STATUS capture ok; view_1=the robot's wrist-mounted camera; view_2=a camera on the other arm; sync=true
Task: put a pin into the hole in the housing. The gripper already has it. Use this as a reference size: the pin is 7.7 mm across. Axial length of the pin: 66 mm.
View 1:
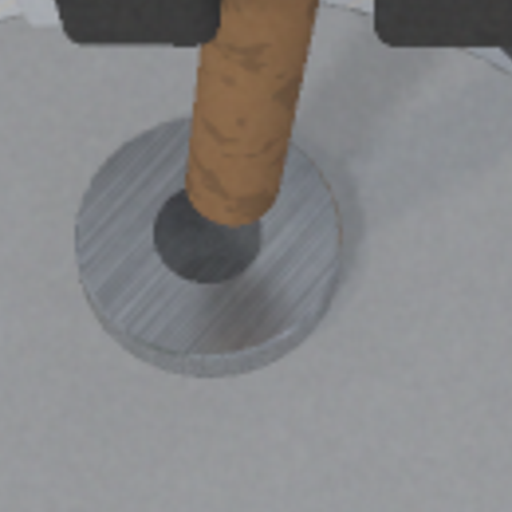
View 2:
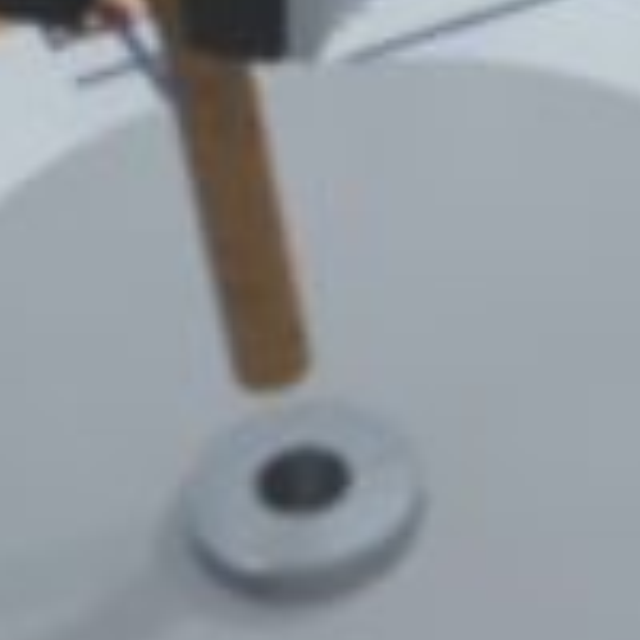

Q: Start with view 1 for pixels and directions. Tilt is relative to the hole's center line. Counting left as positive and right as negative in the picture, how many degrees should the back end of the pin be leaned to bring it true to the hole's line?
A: 5°

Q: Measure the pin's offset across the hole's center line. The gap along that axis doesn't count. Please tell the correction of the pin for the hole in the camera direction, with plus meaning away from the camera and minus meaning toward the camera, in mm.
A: +1.6 mm

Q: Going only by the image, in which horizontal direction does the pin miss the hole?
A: Rightward

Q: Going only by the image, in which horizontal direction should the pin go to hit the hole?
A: Leftward
